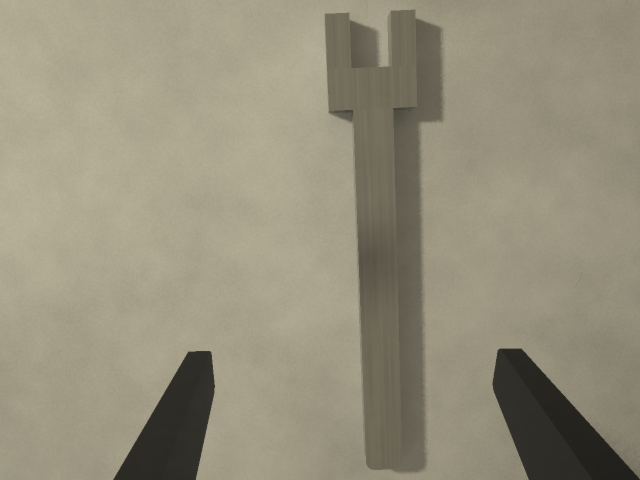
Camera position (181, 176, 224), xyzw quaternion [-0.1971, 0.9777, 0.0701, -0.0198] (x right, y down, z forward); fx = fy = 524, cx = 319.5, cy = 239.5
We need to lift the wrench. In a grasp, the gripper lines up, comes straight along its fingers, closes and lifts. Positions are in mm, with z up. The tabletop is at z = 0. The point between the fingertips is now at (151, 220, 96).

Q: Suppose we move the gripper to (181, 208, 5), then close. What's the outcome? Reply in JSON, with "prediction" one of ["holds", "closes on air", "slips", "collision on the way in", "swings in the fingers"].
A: {"prediction": "collision on the way in"}
